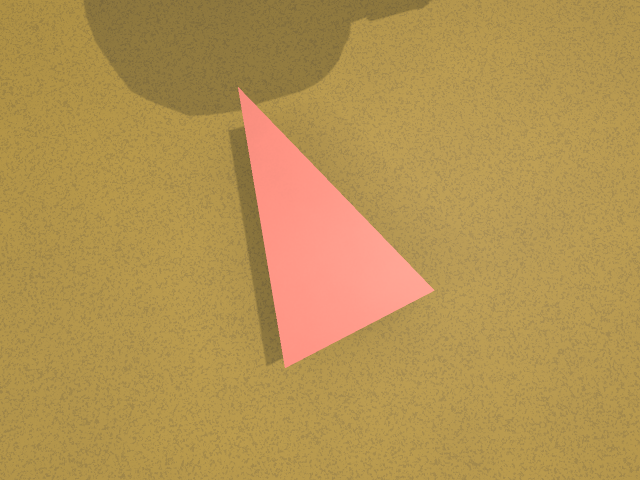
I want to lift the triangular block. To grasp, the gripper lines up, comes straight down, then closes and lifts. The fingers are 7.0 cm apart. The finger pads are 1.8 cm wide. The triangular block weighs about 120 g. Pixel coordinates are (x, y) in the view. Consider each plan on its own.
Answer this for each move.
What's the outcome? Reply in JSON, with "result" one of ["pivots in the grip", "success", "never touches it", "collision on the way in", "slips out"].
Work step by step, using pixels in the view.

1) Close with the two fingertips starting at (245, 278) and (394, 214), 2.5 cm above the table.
Way in: clear.
The fingers overlap it by 1.0 cm from their tips.
Width at the pads: 4.8 cm
Once gripped, the pads press on it about 15° from head-on.
Weight: about 120 g
Center of mass: (317, 248), 0.1 cm horizontally from the middle of where it's gripped
The pads can hold that.
Answer: {"result": "success"}

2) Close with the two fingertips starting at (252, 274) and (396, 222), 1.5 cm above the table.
Way in: clear.
The fingers overlap it by 2.0 cm from their tips.
Width at the pads: 4.9 cm
Once gripped, the pads press on it about 15° from head-on.
Weight: about 120 g
Center of mass: (317, 248), 0.1 cm horizontally from the middle of where it's gripped
The pads can hold that.
Answer: {"result": "success"}

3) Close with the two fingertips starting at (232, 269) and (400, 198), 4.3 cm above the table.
Way in: clear.
Between the pads: nothing. They close 0.8 cm short of it.
Answer: {"result": "never touches it"}
